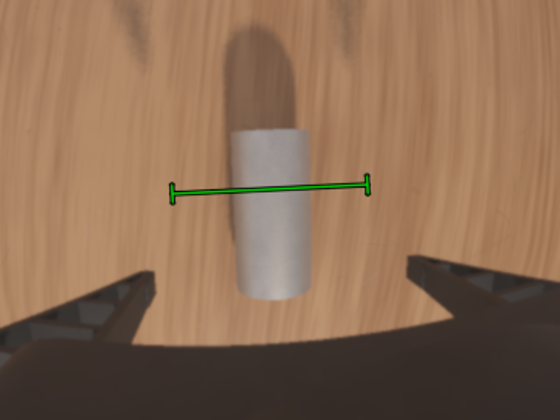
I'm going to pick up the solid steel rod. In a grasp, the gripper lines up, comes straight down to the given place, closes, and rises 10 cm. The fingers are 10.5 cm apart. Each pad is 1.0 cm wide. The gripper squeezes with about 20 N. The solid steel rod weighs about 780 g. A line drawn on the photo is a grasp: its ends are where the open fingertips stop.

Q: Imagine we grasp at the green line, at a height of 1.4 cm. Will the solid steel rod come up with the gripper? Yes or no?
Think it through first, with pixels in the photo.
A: Open fingertips: (172, 193) and (367, 184)
Way in: clear.
The fingers overlap it by 2.6 cm from their tips.
Width at the pads: 3.9 cm
Once gripped, the pads press on it head-on.
Weight: about 780 g
Center of mass: (272, 210), 1.0 cm horizontally from the middle of where it's gripped
The pads can hold that.
Answer: Yes
